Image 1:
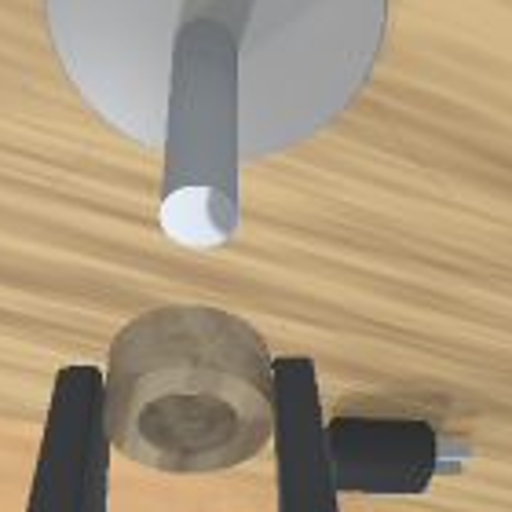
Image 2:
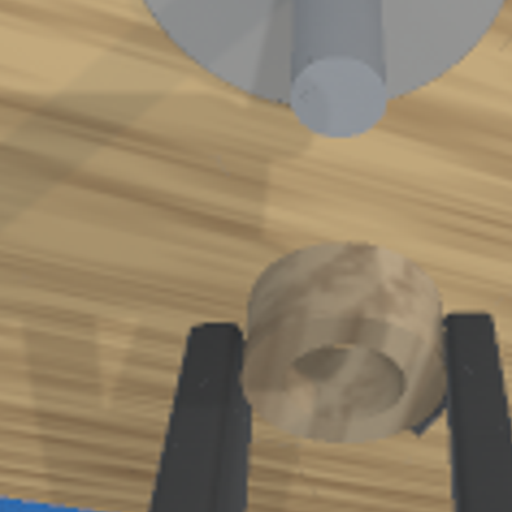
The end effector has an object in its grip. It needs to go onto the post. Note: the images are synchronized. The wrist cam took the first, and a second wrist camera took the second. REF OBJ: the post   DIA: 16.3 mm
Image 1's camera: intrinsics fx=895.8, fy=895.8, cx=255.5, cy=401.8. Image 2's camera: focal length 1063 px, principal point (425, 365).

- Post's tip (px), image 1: (198, 217)
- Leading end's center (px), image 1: (189, 361)
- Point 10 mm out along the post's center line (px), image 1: (197, 249)
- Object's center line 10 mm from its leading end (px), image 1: (189, 406)
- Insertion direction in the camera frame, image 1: [-0.02, -0.78, 0.63]
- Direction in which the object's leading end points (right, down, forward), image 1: [-0.04, -0.77, 0.64]
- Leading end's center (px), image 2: (345, 310)
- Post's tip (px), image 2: (339, 98)
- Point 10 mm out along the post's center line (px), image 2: (339, 135)
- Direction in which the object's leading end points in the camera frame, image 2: [-0.04, -0.77, 0.64]
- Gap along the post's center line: 44.6 mm
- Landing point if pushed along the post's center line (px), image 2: (342, 123)
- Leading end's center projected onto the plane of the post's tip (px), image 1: (196, 197)

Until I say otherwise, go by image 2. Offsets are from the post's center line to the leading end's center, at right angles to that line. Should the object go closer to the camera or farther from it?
Closer
